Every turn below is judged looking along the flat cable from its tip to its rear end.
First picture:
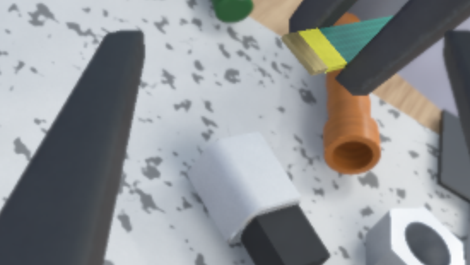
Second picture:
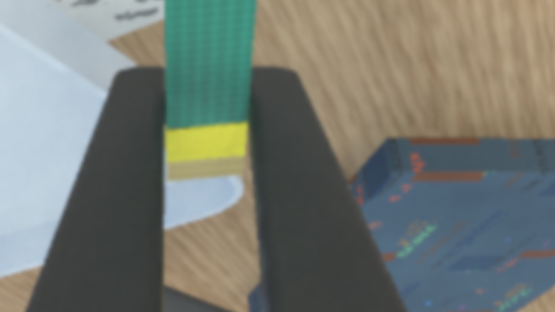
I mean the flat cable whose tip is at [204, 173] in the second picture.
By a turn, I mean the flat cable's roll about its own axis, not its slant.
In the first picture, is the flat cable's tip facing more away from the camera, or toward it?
toward
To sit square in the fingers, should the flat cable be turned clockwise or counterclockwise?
counterclockwise
